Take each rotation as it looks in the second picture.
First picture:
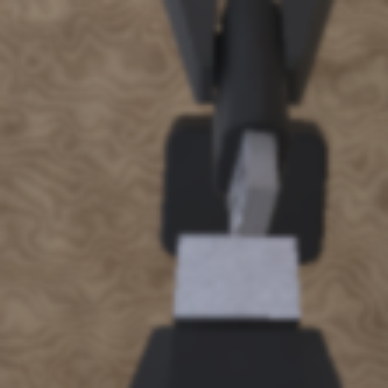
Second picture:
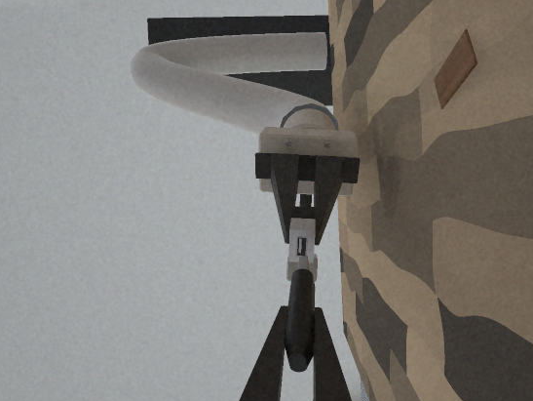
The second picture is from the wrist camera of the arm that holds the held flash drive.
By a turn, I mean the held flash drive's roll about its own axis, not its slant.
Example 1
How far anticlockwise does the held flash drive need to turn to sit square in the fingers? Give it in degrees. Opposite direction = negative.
-10.8
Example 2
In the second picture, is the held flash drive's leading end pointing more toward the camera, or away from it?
Away
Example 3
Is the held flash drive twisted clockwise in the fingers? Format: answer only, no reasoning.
No
